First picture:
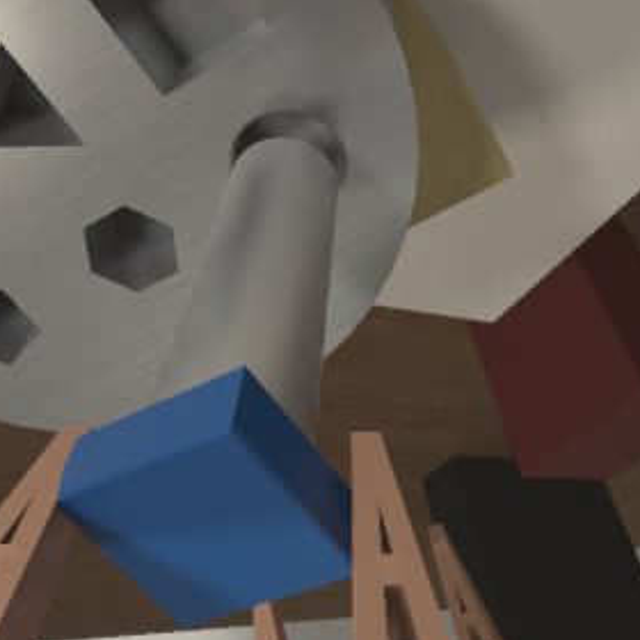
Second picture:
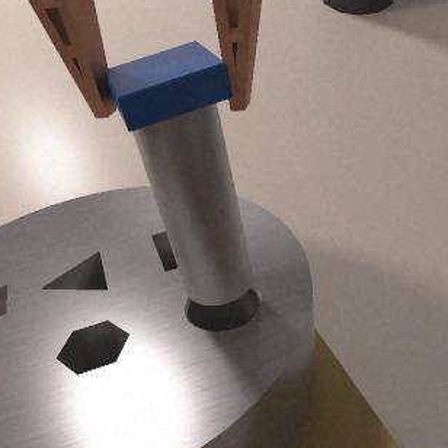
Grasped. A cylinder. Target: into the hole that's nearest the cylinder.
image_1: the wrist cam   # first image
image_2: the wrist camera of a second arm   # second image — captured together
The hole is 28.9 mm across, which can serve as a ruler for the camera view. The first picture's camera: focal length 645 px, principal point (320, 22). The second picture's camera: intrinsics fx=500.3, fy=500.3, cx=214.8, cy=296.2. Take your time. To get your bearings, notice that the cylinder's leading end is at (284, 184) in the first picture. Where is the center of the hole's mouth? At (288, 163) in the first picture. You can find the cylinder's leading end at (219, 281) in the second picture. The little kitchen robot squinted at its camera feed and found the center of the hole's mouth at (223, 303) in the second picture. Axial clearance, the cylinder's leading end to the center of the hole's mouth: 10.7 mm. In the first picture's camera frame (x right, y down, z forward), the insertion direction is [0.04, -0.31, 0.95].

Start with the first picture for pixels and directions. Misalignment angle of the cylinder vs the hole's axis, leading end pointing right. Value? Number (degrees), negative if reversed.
2
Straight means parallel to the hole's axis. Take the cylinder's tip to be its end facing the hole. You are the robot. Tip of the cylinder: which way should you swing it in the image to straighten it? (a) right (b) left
b
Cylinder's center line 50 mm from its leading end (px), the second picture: (186, 162)
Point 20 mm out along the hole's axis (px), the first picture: (280, 208)
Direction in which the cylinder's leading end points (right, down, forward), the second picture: [0.21, 0.73, 0.64]
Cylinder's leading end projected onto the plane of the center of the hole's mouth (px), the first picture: (288, 161)
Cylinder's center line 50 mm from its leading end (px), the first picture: (246, 352)
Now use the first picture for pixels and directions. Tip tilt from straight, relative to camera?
3° toward the camera.
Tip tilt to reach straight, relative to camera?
3° away from the camera.
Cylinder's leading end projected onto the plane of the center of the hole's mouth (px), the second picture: (223, 303)
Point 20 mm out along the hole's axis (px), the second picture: (214, 263)
